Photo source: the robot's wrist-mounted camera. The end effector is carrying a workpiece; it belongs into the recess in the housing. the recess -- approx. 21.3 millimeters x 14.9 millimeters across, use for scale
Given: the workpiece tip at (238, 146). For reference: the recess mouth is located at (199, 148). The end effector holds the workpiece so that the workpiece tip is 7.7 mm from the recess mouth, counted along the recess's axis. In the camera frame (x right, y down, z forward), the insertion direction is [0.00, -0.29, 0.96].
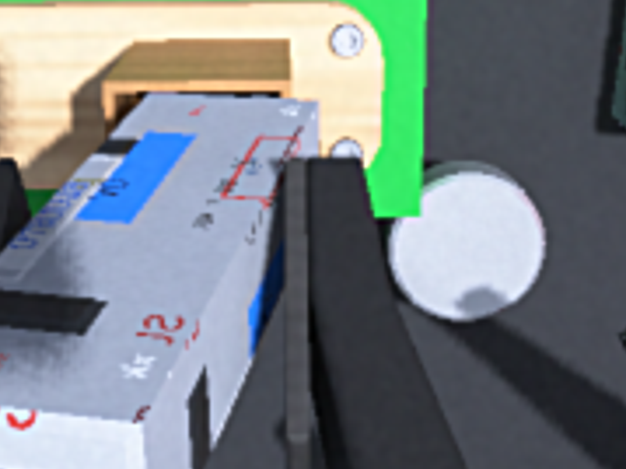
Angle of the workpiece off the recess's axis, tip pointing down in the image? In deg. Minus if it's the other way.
-8
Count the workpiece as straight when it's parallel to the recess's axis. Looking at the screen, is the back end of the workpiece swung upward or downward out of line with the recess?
downward
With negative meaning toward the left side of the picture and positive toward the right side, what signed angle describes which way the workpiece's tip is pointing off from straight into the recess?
+12°
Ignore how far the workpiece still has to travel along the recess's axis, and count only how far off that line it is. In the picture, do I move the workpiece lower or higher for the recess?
Move it lower in the picture.
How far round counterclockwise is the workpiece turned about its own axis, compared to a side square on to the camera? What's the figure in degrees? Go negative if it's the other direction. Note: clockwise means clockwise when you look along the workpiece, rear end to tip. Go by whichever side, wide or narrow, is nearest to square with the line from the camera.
32
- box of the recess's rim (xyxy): [113, 90, 283, 205]
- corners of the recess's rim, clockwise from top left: (113, 92), (282, 90), (283, 203), (118, 205)
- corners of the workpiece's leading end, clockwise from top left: (162, 95), (312, 104), (313, 197), (168, 186)
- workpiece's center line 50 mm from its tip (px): (94, 365)
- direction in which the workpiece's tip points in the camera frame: [0.22, -0.42, 0.88]
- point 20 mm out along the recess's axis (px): (188, 191)
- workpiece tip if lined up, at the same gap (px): (195, 163)
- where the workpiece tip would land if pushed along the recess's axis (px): (240, 132)
